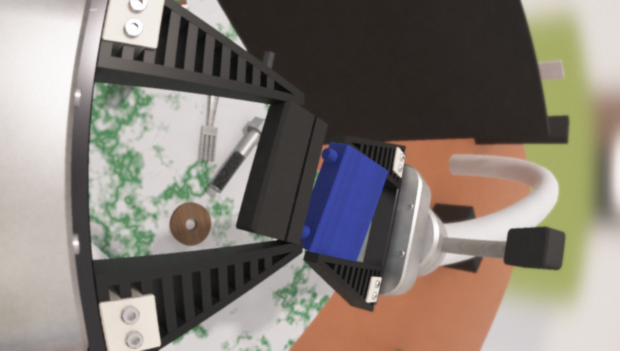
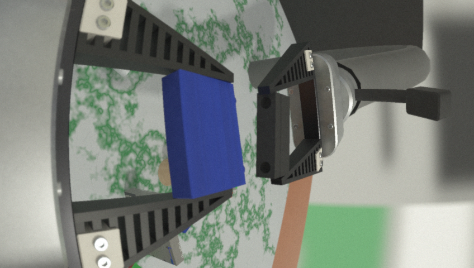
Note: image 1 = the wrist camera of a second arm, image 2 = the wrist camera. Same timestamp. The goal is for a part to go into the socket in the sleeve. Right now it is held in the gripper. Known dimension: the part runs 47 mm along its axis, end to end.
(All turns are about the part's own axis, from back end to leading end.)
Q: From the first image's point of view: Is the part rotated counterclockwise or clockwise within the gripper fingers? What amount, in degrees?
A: Clockwise, 9°

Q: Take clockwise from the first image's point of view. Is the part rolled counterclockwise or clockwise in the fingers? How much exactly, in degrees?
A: Clockwise, 9°

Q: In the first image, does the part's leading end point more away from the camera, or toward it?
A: Toward

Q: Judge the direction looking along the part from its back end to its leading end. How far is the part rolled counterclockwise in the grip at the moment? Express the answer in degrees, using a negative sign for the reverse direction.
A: 9

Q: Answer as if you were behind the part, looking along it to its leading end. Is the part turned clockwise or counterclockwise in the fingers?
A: Counterclockwise

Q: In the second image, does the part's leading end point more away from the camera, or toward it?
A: Away
